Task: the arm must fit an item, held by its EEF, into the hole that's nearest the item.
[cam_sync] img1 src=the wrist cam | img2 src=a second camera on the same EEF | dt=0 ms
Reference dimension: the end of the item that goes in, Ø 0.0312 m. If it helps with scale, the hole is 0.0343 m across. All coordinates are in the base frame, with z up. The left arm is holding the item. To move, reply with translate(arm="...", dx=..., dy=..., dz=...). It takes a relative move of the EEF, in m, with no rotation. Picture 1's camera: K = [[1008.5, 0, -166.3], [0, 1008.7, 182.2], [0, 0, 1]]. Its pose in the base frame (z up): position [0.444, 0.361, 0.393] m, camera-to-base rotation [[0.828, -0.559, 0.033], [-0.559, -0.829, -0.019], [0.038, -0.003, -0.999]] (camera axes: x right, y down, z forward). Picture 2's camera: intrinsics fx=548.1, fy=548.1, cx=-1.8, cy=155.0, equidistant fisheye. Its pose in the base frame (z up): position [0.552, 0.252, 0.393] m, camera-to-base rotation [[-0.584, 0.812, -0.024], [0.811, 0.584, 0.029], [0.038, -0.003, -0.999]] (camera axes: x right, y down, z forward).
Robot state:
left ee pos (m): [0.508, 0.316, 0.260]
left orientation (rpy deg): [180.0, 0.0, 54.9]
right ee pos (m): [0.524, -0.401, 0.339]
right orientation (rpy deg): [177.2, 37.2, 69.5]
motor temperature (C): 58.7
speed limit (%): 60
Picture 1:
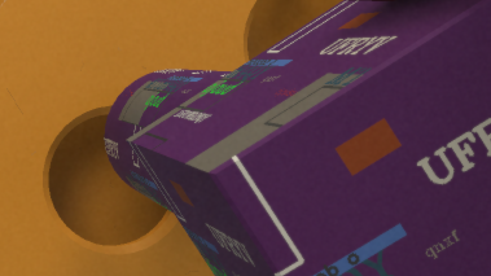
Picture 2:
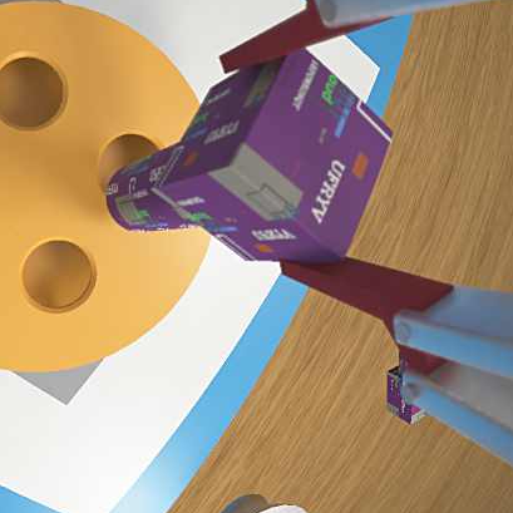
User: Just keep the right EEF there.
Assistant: translate(arm="right", dx=0.000, dy=0.000, dz=0.000)
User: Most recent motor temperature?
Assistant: 58.7 C
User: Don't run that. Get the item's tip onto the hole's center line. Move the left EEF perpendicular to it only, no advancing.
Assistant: translate(arm="left", dx=-0.012, dy=-0.005, dz=0.000)
